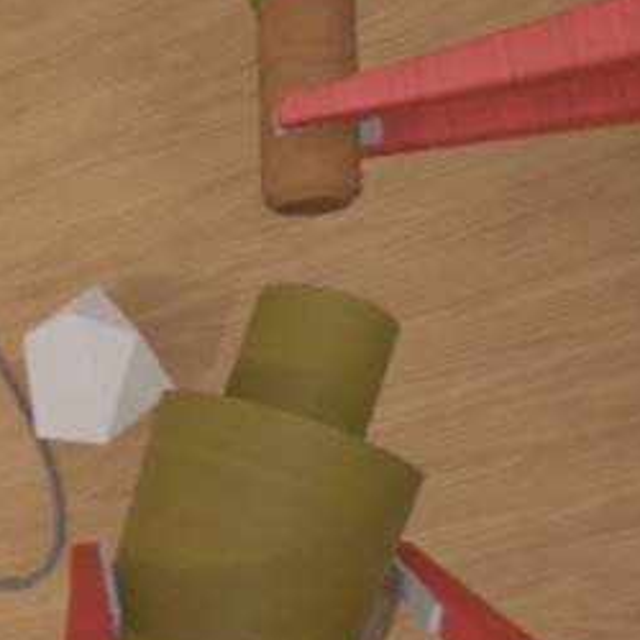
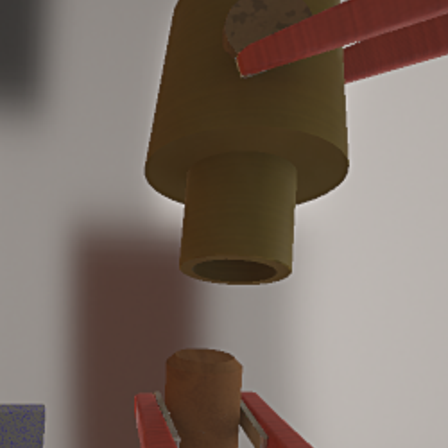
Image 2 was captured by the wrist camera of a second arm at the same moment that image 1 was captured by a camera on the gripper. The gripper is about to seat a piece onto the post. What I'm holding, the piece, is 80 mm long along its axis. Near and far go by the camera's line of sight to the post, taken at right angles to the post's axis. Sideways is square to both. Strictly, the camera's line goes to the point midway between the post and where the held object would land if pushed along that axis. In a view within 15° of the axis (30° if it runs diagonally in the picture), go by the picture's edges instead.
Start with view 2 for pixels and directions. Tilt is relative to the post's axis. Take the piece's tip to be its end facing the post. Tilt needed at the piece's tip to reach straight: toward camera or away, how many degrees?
Away, 22°

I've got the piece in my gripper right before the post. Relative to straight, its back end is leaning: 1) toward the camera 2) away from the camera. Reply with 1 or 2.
2

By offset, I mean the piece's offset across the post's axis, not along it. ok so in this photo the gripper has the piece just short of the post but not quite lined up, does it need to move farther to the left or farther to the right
farther to the left

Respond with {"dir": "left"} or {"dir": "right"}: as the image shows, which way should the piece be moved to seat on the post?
{"dir": "left"}

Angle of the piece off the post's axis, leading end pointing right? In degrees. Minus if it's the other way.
-1

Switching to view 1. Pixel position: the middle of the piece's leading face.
(327, 311)

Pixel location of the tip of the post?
(311, 207)

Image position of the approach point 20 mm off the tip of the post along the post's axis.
(315, 316)

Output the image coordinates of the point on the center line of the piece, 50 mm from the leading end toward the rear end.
(234, 586)

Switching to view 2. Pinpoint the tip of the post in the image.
(204, 355)

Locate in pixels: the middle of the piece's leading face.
(233, 271)

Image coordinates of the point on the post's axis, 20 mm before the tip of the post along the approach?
(208, 270)

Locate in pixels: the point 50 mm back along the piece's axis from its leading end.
(247, 74)

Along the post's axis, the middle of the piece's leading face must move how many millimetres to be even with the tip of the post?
19.8 mm

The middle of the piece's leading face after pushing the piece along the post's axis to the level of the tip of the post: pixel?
(228, 356)

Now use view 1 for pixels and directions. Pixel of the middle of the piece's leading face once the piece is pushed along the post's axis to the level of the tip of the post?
(323, 199)

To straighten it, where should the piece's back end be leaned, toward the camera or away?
It should be leaned away from the camera.

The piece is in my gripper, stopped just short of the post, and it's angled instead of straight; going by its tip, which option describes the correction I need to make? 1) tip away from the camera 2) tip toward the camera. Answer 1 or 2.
2

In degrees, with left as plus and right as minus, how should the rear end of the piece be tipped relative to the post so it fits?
-19°

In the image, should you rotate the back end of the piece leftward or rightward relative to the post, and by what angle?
Rightward, 19°
